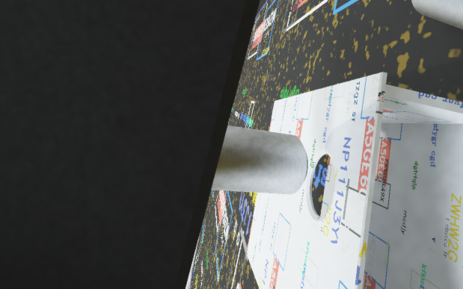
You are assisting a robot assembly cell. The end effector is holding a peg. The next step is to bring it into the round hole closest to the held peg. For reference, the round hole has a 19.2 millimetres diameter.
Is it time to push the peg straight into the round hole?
Not yet. Tilt the peg's tail end 5° toward the top of the picture and 16° away from the viewer, pivoting on its tip. Shift the peg 4.3 mm toward the bottom of the picture and 0.6 mm toward the viewer. Then slide it straight in.
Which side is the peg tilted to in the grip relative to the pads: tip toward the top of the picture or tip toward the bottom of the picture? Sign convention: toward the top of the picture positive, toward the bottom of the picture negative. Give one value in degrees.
-3
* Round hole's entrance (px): [319, 183]
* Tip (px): [294, 164]
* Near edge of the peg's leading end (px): [308, 165]
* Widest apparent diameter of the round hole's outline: 63 px
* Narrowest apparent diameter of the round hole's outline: 25 px
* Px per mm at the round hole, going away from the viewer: 1.3
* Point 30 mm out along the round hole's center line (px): [227, 164]
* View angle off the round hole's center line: 67°
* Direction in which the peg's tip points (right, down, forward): [0.91, 0.20, 0.36]
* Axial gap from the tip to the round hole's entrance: 8.7 mm
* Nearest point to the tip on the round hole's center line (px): [293, 178]
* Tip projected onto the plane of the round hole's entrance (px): [320, 169]
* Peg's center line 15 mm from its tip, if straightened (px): [249, 154]
